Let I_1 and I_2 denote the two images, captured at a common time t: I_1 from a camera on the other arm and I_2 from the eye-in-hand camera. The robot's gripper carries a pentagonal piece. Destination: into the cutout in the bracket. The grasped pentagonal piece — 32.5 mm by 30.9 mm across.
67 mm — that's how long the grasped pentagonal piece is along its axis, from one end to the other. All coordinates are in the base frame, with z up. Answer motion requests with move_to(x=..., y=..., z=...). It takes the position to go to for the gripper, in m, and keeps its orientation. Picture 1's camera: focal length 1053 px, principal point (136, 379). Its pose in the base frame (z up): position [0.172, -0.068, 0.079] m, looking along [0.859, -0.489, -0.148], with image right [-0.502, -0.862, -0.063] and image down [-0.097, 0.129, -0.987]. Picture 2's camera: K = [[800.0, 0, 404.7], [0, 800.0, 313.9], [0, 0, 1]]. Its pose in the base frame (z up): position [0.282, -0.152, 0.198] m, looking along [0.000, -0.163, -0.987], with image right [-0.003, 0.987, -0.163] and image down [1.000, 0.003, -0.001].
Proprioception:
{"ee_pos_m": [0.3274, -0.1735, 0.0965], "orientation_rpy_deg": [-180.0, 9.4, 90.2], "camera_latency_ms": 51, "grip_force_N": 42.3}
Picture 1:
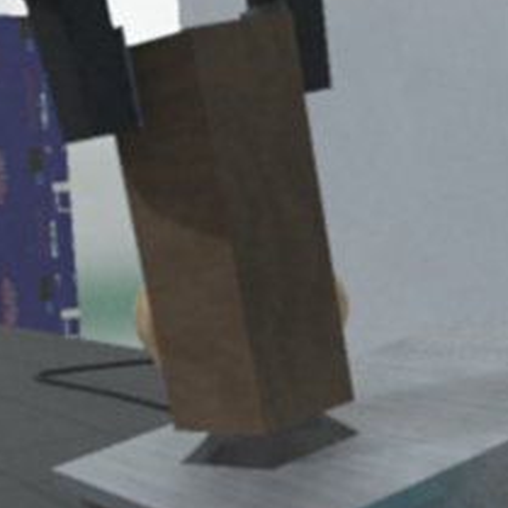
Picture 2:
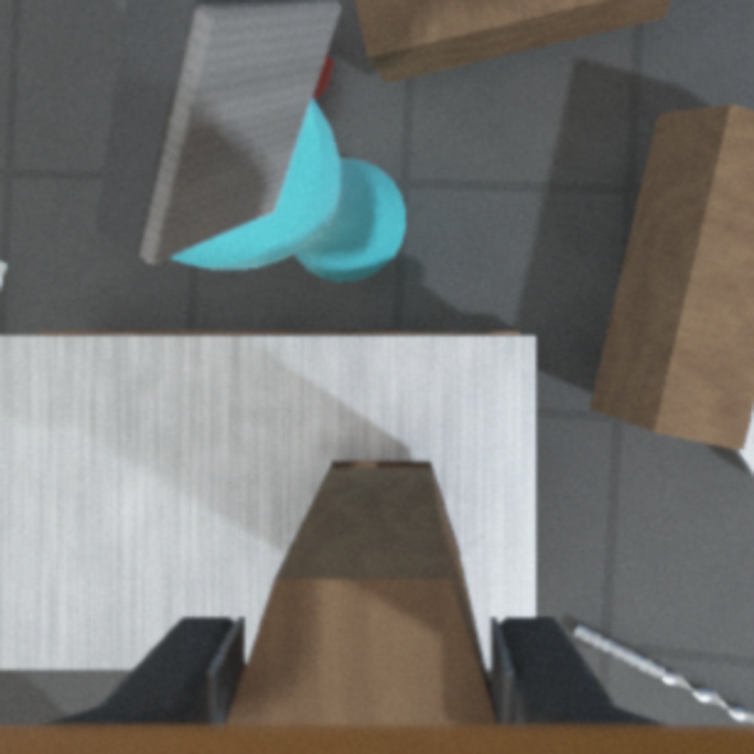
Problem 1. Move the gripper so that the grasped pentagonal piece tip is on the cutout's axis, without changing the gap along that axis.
move_to(x=0.3274, y=-0.1735, z=0.0965)
